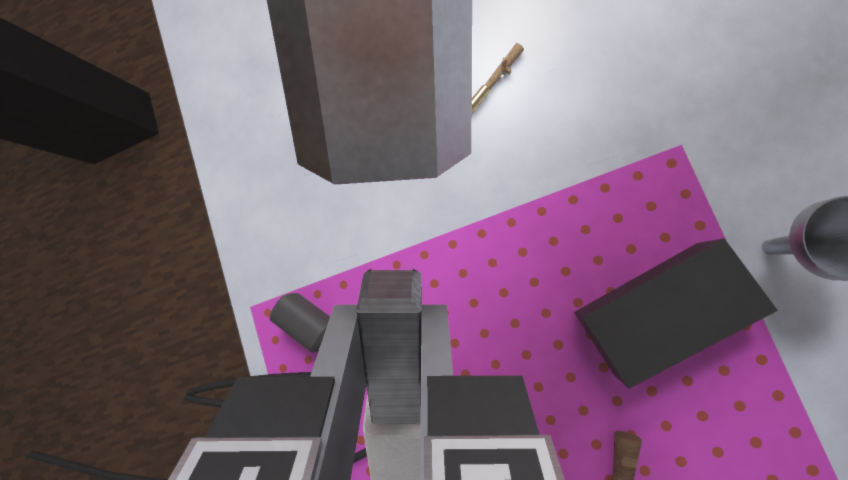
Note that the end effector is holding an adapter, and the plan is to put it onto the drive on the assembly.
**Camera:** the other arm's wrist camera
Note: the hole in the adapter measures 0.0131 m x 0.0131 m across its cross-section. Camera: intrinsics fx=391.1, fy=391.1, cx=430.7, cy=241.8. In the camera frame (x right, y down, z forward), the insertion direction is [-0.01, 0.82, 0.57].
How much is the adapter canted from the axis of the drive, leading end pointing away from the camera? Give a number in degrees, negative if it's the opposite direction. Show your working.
If it were straight, the adapter would be seen about 67° from end-on
It's seen about 77° from end-on
Its tail end leans 77 - 67 = 10° away from the camera, so its leading end points towards the camera
Final answer: -10
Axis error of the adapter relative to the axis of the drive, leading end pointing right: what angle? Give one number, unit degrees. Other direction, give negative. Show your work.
Leading end at (386, 160)
20 mm back along its center line: (374, 32)
If it were straight, that would be at (378, 33)
The difference has a component of 4.0 px left
At about 6.65 px/mm, that's 4.0 / 6.65 = 0.6 mm
Its tail end leans asin(0.6 / 20) = 2° that way, so its leading end points right
Final answer: 2
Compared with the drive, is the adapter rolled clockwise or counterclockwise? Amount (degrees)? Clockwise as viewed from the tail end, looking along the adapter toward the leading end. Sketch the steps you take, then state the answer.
Across its leading end, its midline runs from (303, 165) to (466, 155)
Matched to the drive, that would run from (305, 163) to (467, 156)
So it's rolled about 5° counterclockwise
Final answer: counterclockwise, 5°
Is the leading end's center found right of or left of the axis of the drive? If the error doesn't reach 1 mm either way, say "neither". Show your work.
Leading end at (386, 160), drive at (390, 283)
Gap along the axis ≈ 24.7 mm
Pushed straight on, it lands at (392, 269)
Its miss has a component of 2.9 px right
Scale that way ≈ 4.82 px/mm
Offset = 2.9 / 4.82 = 0.6 mm
Final answer: neither
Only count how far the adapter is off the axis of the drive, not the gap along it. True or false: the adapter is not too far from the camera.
False
